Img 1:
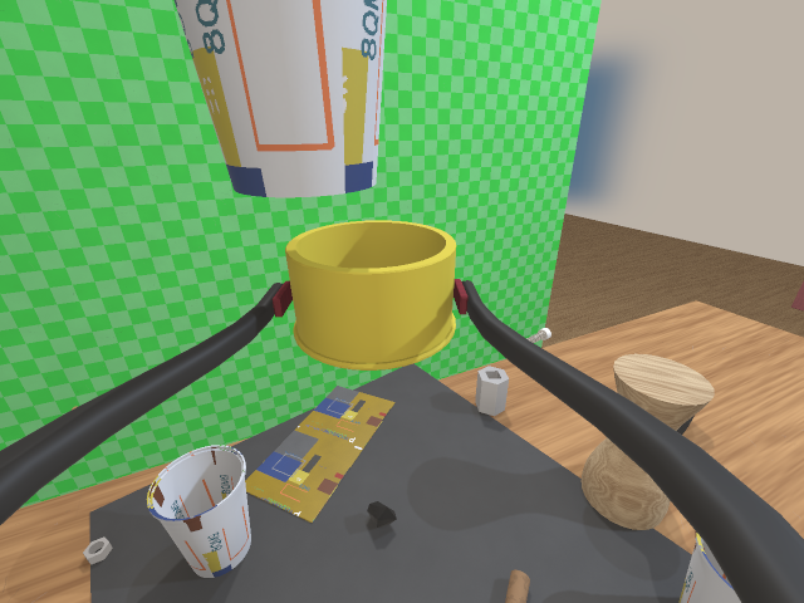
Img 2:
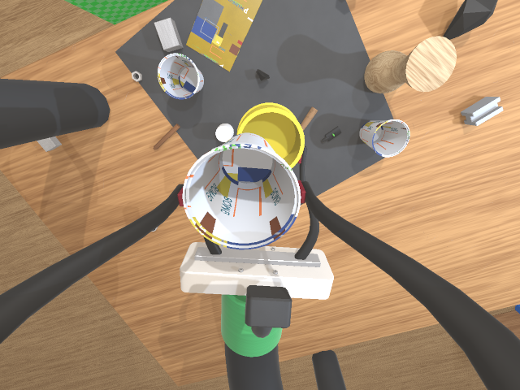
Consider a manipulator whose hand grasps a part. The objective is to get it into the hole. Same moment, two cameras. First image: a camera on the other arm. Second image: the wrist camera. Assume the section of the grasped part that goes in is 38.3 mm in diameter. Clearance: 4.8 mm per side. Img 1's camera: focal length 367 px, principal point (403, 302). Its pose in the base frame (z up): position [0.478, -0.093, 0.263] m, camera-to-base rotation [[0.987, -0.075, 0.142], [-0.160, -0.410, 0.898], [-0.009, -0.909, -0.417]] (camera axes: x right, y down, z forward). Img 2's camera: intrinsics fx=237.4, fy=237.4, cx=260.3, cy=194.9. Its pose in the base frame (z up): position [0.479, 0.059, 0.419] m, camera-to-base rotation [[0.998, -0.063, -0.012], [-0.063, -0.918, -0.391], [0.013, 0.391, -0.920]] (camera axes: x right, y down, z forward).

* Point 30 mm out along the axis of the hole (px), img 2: (272, 154)
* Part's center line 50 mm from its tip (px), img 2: (244, 186)
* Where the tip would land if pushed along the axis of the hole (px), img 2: (248, 152)
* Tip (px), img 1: (307, 184)
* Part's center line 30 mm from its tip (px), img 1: (292, 56)
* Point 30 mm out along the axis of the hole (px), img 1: (367, 140)
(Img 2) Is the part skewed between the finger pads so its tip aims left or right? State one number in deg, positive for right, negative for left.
0
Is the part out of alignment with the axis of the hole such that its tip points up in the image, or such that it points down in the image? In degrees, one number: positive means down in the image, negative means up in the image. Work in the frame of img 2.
0
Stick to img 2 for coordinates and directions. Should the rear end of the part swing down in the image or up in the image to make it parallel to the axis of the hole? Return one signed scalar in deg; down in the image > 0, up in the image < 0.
0
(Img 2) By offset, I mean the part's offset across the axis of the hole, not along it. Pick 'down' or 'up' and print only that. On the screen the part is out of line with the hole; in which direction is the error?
down
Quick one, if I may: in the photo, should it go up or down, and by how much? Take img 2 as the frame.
Up, 7 mm
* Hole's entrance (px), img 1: (371, 241)
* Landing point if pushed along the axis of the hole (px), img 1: (315, 250)
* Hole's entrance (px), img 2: (270, 144)
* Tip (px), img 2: (247, 159)
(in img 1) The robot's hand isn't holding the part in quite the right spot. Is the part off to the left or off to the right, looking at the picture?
It's off to the left.
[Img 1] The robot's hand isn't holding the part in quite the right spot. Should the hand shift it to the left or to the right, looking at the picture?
It should shift it to the right.
